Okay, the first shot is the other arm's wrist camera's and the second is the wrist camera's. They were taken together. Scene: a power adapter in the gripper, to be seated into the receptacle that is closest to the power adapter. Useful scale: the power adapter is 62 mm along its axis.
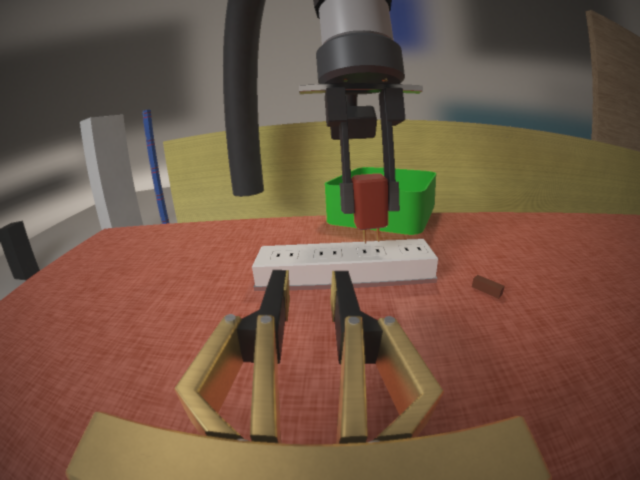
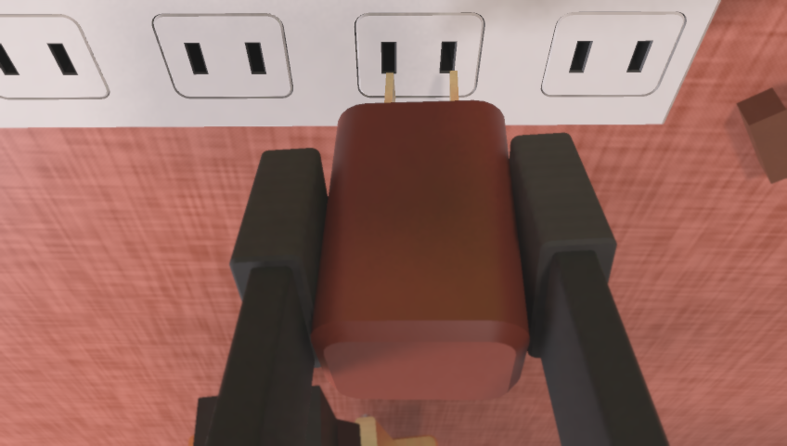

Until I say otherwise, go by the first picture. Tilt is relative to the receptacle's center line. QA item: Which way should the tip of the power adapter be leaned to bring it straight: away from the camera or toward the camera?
The tip should be leaned 2° toward the camera.
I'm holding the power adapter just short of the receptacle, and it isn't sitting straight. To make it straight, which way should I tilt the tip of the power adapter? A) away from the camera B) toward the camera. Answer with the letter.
B
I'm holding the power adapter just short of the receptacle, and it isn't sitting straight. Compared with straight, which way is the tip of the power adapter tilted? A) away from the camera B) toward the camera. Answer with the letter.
A
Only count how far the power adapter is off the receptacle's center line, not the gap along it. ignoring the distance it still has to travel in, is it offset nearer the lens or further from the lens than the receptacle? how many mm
further from the lens, 0.7 mm
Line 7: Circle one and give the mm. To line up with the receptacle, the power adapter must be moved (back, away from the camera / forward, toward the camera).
Forward, toward the camera, 0.7 mm
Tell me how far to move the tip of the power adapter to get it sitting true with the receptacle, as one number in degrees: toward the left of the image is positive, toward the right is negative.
2°
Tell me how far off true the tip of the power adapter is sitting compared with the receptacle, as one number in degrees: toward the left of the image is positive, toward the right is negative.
-2°
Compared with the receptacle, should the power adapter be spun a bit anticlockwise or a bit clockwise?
clockwise
